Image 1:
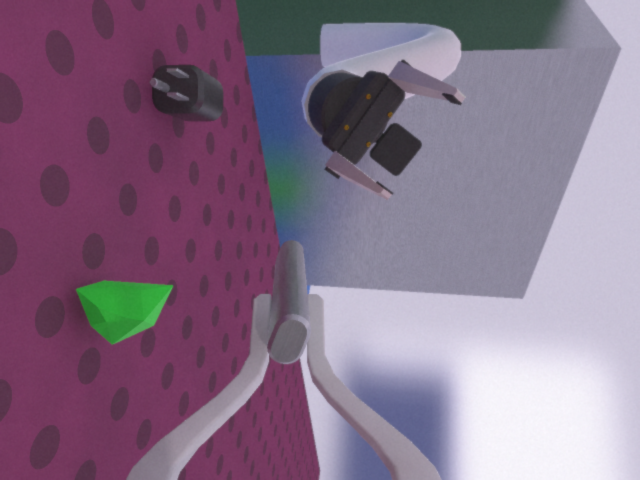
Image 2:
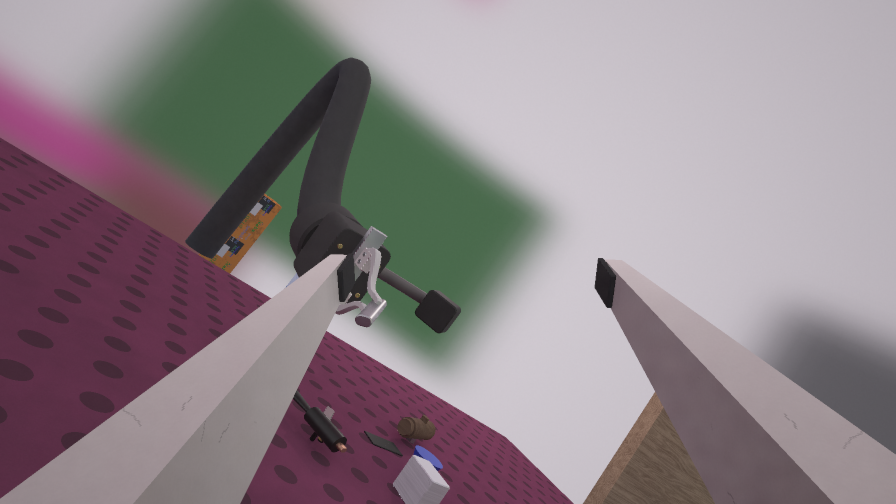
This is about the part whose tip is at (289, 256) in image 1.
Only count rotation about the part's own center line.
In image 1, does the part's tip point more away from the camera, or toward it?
away
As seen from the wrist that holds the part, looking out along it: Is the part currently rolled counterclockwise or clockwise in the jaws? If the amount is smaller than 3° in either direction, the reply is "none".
clockwise
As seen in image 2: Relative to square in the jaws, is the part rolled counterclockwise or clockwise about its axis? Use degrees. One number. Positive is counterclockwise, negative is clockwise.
21
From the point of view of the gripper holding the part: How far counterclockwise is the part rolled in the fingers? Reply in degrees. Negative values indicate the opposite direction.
-21
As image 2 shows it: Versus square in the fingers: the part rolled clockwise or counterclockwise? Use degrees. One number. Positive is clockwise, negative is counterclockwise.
-21
